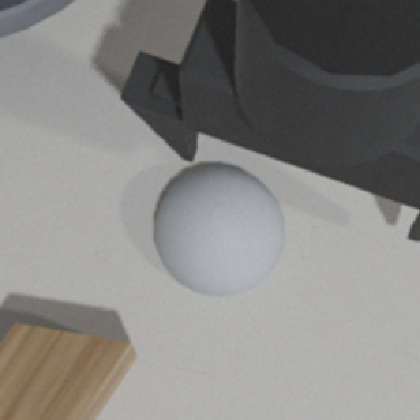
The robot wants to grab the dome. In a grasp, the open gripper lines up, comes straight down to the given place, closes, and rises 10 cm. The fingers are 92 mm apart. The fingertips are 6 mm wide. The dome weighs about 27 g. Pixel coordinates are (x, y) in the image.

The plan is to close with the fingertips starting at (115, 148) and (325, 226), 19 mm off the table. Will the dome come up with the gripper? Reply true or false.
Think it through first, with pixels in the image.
Way in: clear.
The fingers overlap it by 7 mm from their tips.
They meet a corner or a slope.
That's too steep for friction to hold.
Answer: false
